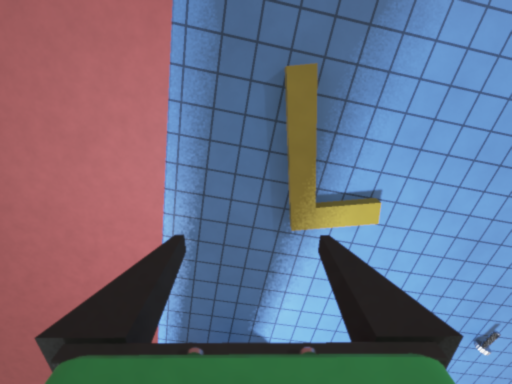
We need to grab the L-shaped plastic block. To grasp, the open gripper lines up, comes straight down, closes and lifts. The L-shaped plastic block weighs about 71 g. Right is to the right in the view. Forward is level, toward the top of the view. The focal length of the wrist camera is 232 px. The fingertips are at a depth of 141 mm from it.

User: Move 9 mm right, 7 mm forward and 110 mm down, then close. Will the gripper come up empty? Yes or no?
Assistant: Yes
